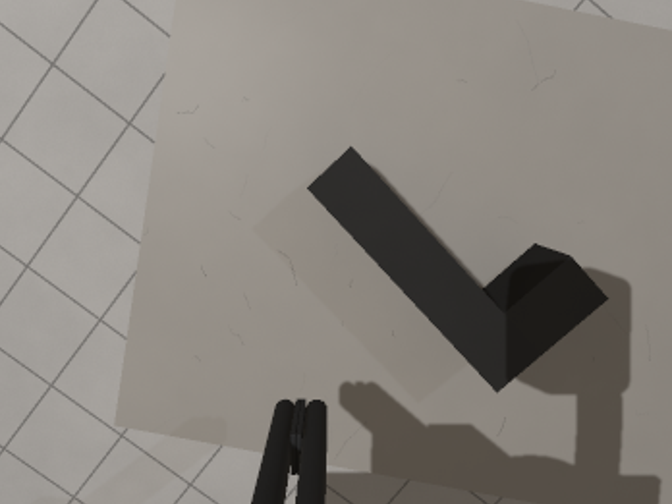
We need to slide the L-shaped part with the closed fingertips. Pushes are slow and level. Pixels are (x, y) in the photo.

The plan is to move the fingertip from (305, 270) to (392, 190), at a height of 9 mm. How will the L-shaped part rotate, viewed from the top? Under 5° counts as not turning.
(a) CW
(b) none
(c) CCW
a
